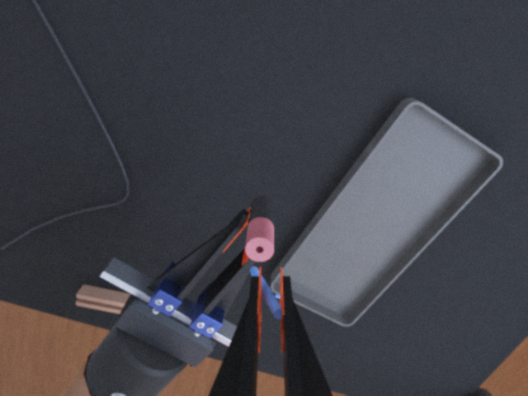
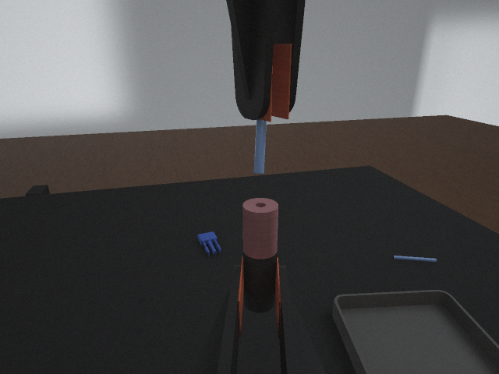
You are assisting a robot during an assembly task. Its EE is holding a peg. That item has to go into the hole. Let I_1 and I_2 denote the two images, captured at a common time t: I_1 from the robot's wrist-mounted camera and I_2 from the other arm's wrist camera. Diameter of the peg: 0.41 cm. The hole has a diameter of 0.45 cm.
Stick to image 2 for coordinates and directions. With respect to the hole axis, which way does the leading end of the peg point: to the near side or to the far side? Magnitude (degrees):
Near side, 21°

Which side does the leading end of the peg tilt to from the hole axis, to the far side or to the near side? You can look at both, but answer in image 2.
Near side

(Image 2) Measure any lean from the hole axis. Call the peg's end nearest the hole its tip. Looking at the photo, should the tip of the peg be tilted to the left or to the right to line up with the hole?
To the right.

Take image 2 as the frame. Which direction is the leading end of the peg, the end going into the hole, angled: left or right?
left

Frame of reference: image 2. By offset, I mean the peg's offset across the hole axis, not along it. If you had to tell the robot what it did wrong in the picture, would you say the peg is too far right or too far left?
I'd say it's too far left.

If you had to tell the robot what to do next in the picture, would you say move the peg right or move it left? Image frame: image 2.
I'd say move it right.

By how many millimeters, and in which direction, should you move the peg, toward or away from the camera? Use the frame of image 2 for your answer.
3 mm away from the camera

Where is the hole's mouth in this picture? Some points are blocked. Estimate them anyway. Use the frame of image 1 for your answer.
[259, 249]

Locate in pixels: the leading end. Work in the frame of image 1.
[253, 270]

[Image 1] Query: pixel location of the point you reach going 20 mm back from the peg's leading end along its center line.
[262, 286]

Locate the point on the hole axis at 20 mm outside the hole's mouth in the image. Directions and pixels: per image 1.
[258, 272]

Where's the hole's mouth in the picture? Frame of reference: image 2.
[260, 204]

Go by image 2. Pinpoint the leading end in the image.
[258, 173]

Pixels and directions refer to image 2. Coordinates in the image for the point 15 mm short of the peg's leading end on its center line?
[260, 136]

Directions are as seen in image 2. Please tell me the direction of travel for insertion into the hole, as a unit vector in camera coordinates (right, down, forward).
[0.00, 0.93, 0.37]

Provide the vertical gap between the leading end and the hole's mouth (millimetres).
16 mm

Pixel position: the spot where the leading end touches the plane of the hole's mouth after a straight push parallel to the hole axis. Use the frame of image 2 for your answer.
[258, 207]

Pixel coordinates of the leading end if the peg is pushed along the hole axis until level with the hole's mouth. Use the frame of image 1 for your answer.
[255, 252]
